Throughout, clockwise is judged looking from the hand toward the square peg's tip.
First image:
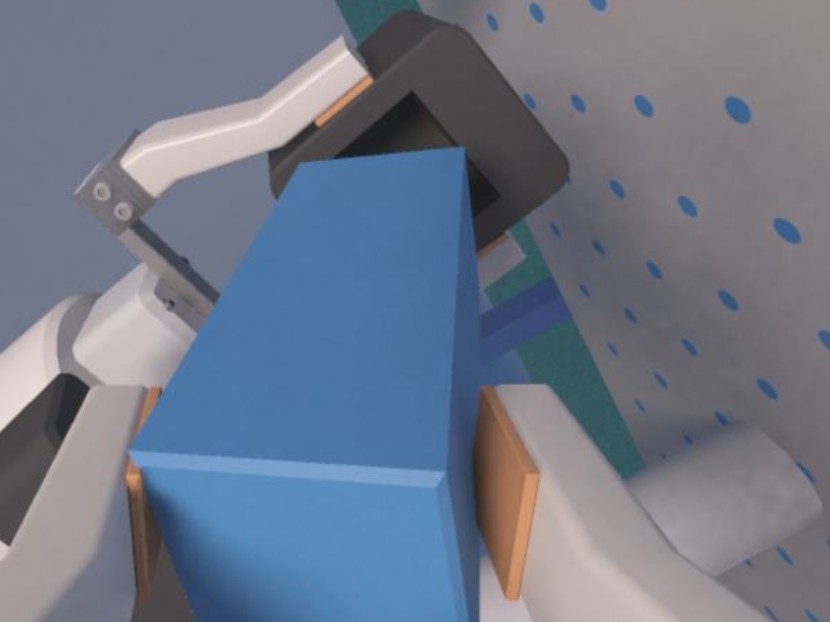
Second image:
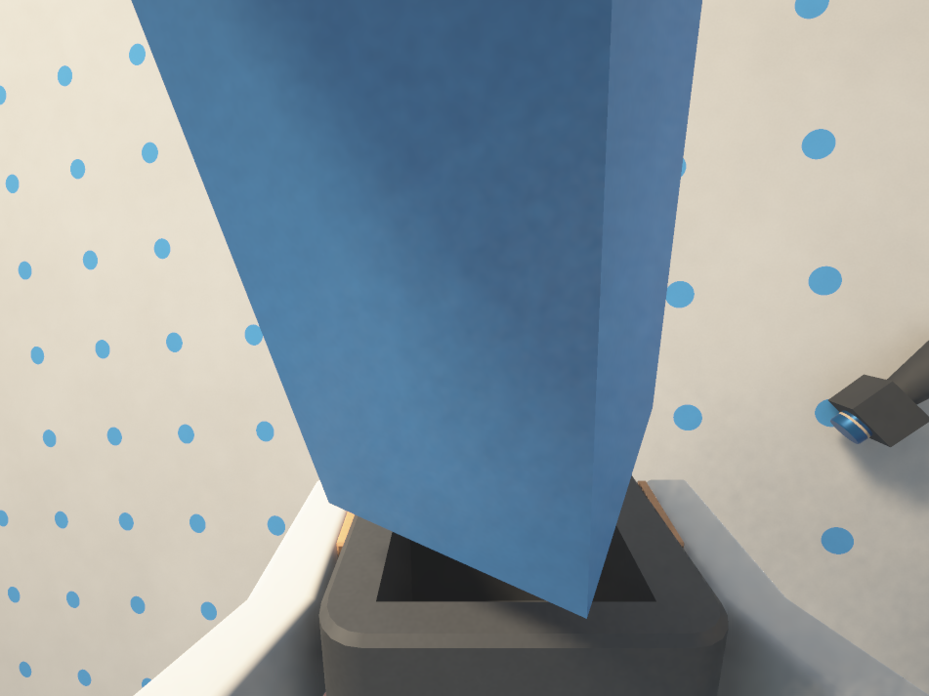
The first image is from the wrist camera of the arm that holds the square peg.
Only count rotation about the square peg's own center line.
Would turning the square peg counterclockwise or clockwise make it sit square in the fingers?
Clockwise

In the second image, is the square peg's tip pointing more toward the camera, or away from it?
Away

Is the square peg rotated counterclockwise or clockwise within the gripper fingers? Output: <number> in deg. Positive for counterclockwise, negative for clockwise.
+13
